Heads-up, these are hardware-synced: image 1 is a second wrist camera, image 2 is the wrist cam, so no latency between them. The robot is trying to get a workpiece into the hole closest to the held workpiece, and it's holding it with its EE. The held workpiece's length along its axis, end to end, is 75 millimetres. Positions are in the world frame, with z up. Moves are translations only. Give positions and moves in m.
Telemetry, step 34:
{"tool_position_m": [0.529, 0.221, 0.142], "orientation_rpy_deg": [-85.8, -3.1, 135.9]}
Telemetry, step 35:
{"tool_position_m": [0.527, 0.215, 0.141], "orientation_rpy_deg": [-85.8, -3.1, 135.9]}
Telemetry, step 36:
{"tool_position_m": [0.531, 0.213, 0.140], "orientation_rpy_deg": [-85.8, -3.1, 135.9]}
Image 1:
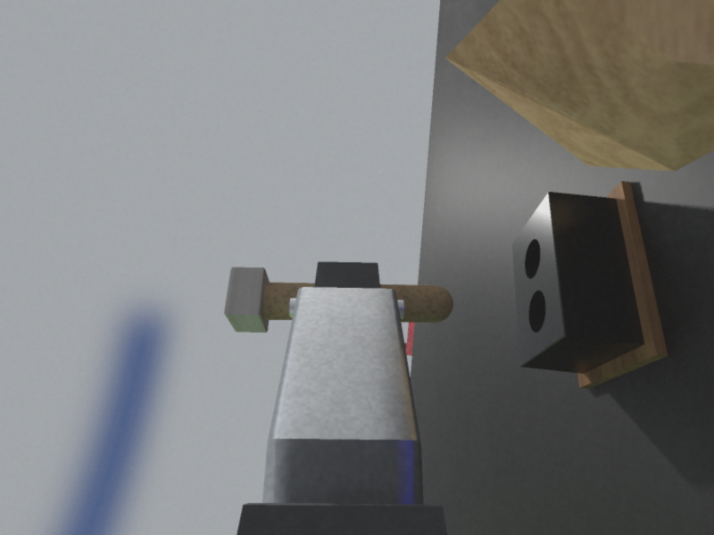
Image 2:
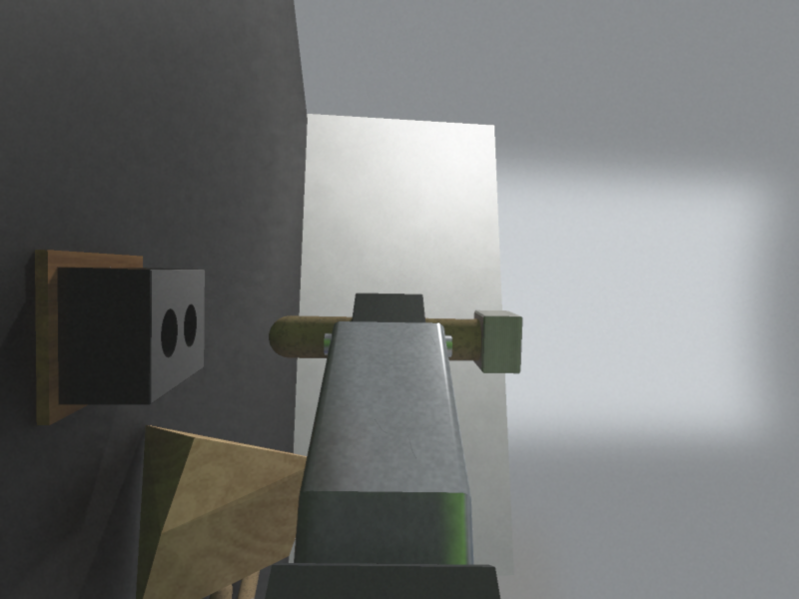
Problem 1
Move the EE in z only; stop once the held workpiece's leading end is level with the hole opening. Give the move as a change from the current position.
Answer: [0.000, 0.000, -0.029]
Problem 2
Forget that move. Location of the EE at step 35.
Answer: [0.527, 0.215, 0.141]
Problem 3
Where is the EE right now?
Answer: [0.531, 0.213, 0.140]
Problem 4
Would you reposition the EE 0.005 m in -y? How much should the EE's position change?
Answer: [0.000, -0.005, 0.000]
